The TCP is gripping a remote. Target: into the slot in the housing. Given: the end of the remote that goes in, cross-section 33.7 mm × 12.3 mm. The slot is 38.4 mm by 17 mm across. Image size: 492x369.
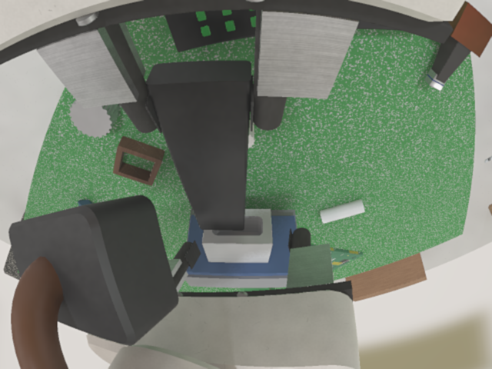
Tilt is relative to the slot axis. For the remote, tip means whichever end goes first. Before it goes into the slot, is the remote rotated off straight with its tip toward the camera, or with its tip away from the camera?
It's rotated with its tip away from the camera.
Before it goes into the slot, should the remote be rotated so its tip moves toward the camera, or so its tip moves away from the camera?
It should be rotated so its tip moves toward the camera.
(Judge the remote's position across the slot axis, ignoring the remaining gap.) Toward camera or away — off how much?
3.2 mm away from the camera.
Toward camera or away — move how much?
3.2 mm toward the camera.
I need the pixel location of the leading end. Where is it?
(222,222)
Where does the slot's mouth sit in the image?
(237,225)
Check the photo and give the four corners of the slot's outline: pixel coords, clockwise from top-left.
(213,215), (262,216), (263,235), (211,235)
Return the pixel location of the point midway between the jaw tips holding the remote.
(206,118)
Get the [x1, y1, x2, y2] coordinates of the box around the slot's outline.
[211, 215, 263, 235]
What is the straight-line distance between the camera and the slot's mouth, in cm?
19.2 cm
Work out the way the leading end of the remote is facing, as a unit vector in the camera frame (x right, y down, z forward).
[-0.02, 0.49, 0.87]
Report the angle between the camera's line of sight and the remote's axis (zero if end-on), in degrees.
21.1°
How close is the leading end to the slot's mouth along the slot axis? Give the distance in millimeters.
1.2 mm
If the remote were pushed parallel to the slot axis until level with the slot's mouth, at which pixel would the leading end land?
(222,223)
